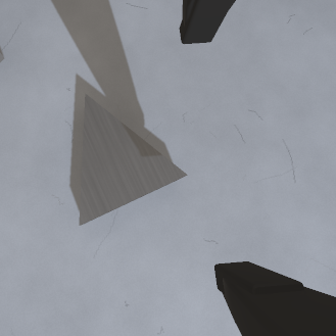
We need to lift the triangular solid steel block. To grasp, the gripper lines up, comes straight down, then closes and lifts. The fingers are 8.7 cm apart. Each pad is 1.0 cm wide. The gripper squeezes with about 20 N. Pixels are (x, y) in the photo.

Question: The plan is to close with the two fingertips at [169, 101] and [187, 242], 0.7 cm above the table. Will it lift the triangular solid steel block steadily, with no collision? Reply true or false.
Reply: false
